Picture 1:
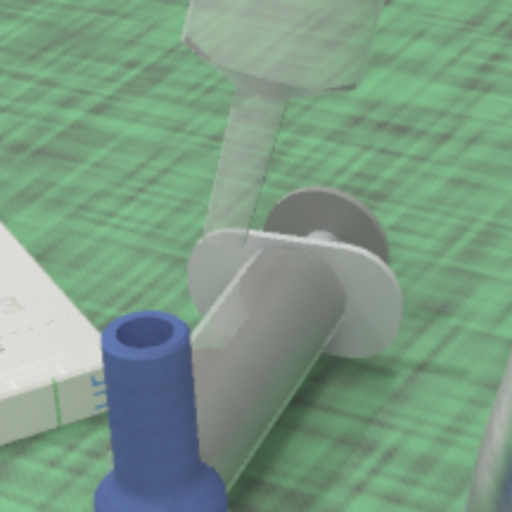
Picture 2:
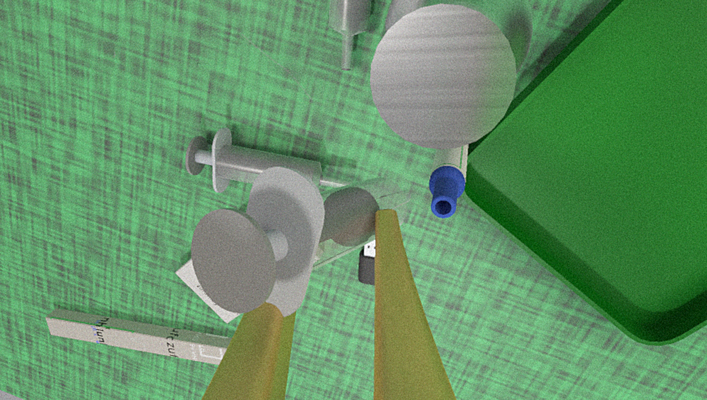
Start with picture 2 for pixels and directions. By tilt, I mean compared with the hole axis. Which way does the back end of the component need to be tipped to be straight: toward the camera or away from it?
The back end needs to be tipped away from the camera.

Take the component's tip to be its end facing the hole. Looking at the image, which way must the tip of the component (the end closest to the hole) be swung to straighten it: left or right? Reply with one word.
left

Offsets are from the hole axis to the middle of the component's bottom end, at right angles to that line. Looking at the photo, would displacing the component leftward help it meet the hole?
No

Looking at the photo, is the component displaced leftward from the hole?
Yes

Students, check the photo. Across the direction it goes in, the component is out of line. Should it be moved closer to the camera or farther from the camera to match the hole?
Farther

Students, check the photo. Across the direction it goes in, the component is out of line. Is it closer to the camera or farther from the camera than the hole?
Closer
